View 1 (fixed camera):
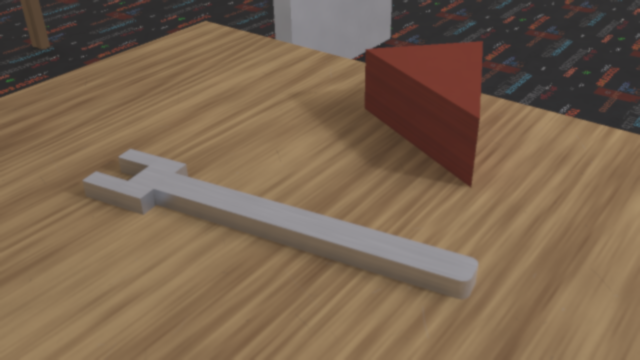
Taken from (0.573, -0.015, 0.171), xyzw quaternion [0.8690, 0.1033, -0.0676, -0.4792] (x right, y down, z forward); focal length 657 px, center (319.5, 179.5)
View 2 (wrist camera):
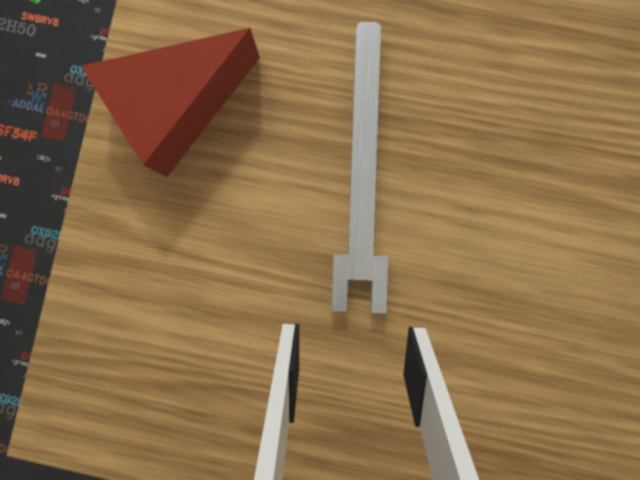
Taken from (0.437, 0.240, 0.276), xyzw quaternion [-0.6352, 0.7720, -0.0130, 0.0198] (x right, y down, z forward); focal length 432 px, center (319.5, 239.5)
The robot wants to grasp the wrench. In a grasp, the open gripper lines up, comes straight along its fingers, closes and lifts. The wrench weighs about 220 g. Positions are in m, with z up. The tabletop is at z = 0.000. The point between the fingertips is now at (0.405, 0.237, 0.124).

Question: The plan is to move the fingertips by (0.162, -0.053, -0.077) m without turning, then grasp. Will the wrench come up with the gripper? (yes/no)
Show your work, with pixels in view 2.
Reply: Open fingertips: (346, 6) and (414, 7)
Their height above the table: 0.046 m
Way in: clear.
Between the pads: nothing. They close 0.037 m short of it.
Answer: no

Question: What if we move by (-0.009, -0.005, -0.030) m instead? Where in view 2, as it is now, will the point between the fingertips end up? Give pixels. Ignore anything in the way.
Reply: (365, 353)

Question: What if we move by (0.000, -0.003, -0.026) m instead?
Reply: (356, 334)
